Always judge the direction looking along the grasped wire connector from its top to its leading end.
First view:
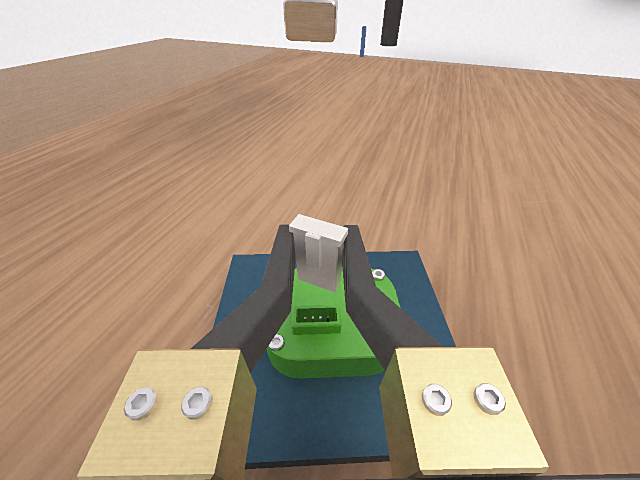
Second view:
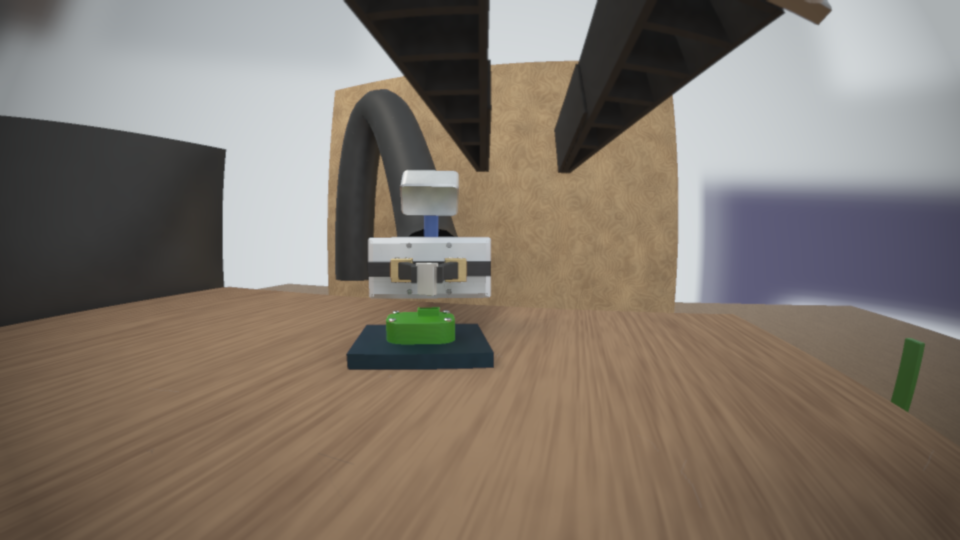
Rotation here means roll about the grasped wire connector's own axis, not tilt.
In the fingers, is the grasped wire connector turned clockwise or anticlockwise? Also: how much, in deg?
25 degrees clockwise
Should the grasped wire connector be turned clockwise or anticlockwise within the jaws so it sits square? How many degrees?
25 degrees anticlockwise
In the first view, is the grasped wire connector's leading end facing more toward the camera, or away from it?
away
